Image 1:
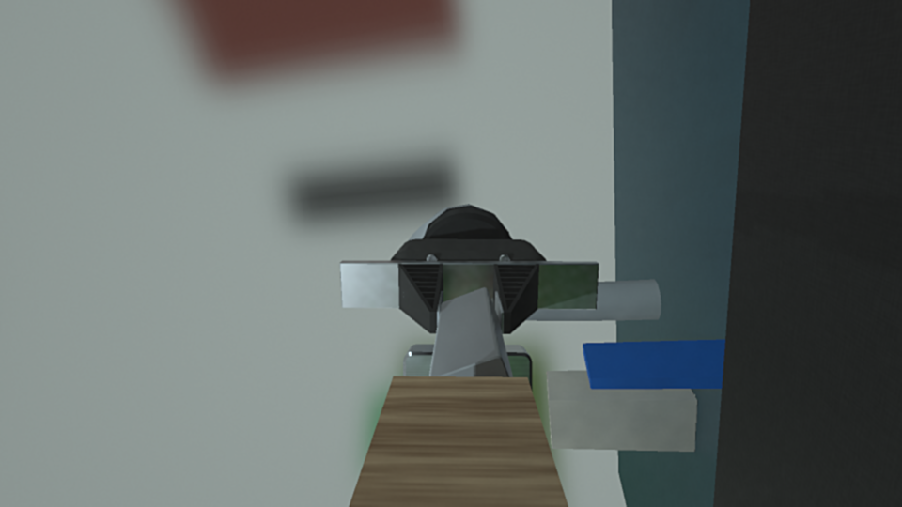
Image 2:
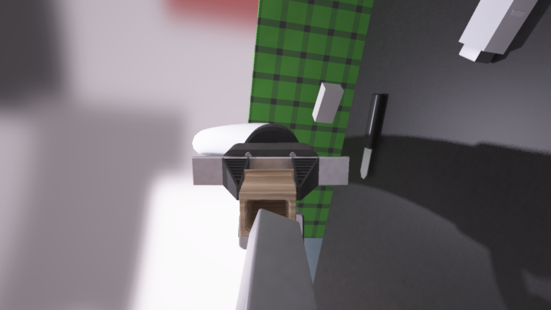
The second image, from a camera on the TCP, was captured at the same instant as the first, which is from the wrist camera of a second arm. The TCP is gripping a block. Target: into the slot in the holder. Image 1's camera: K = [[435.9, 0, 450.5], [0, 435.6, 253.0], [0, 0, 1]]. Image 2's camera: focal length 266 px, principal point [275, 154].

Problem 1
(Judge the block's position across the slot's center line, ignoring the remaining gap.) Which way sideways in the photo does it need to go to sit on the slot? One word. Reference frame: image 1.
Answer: left
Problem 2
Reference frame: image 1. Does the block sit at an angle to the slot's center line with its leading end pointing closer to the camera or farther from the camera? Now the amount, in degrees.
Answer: 0.0 degrees
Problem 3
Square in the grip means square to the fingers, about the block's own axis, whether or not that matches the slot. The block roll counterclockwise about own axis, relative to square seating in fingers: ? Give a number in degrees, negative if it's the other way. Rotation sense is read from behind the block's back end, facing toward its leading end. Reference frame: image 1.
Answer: -21.0
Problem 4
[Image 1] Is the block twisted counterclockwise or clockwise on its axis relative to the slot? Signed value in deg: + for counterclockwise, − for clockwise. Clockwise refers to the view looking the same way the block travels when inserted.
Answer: -21.0
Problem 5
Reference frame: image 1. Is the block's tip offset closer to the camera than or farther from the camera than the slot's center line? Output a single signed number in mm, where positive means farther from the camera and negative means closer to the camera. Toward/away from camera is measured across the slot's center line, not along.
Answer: -0.2
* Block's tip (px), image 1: [473, 393]
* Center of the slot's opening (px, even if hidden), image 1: [460, 425]
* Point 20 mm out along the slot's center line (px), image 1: [460, 380]
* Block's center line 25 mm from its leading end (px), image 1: [471, 350]
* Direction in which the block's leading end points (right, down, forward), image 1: [-0.03, 0.18, -0.98]
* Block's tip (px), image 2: [274, 228]
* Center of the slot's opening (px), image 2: [267, 215]
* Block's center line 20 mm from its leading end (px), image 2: [274, 255]
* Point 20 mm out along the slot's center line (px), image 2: [266, 236]
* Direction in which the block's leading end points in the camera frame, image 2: [0.00, -0.19, 0.98]
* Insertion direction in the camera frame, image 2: [0.00, -0.19, 0.98]
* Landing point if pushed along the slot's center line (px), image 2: [274, 216]
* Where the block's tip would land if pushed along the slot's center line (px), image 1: [475, 425]
